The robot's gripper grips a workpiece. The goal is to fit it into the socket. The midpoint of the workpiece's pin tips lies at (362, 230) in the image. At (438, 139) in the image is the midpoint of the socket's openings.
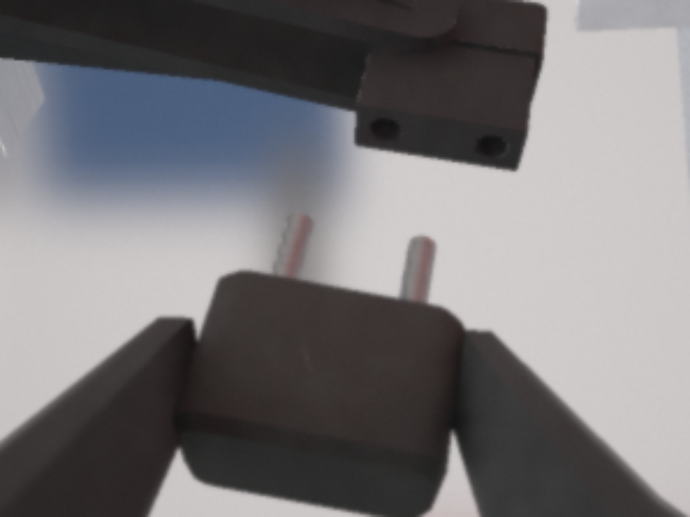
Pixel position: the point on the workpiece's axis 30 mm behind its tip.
(321, 409)
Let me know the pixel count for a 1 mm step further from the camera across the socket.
3.7
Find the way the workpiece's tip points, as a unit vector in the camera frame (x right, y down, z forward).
[0.15, -0.80, 0.58]
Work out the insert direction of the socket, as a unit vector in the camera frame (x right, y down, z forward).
[0.16, -0.83, 0.53]
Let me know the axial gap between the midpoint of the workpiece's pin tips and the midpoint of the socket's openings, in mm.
27.3 mm
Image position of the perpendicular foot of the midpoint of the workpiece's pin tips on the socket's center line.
(416, 267)
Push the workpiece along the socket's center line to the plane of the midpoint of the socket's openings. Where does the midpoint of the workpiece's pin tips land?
(391, 99)
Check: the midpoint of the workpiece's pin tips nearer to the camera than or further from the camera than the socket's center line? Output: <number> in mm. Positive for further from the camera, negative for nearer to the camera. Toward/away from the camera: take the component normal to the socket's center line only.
-7.6
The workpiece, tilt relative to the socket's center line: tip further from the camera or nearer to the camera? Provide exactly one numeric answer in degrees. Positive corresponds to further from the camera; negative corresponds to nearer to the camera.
3
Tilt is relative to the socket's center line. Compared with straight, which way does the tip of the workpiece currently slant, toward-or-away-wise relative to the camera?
Away from the camera
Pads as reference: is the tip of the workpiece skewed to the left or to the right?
Right
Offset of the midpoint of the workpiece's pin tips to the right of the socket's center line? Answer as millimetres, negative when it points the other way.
-9.5
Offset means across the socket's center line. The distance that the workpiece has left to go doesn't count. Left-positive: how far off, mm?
9.5 mm
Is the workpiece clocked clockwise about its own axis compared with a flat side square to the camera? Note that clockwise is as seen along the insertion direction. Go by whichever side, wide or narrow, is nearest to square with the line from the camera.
No
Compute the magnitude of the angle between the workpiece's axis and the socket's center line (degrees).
3°
